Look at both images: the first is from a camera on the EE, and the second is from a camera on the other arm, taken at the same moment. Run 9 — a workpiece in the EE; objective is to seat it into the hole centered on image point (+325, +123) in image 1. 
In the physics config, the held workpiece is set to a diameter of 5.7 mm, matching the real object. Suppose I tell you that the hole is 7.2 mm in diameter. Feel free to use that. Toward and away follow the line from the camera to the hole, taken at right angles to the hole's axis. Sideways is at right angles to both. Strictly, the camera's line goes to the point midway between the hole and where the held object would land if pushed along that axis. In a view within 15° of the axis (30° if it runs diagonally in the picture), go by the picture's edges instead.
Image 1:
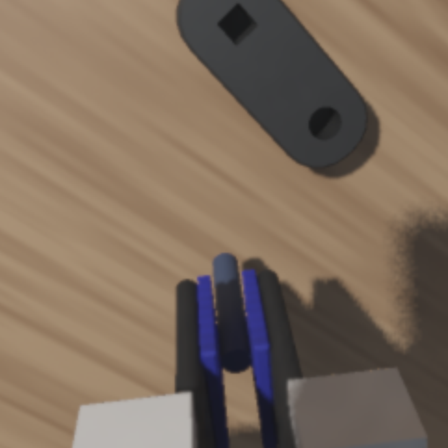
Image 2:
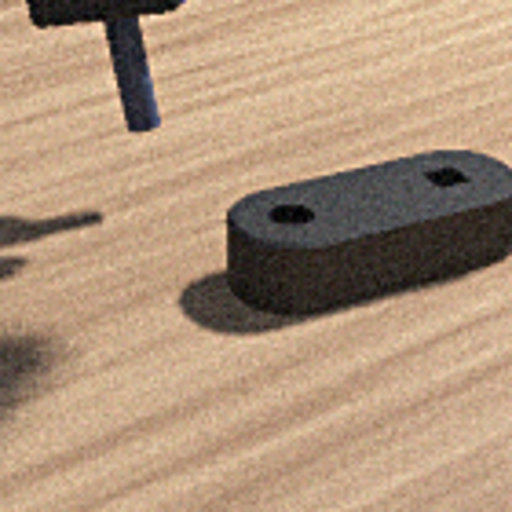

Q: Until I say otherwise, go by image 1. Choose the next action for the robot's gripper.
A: Tilt the workpiece's back end 7° right and 8° towards the camera, pivoting on its tip. Move the workpiece 34.1 mm right and 15.2 mm towards the camera. Then push it straight in.
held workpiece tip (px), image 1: (225, 263)
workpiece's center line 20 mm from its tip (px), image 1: (231, 322)
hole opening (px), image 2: (291, 214)
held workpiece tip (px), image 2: (144, 127)
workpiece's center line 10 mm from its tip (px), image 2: (131, 68)
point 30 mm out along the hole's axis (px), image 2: (290, 20)
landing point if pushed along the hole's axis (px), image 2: (145, 137)
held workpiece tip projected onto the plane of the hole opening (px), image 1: (224, 260)
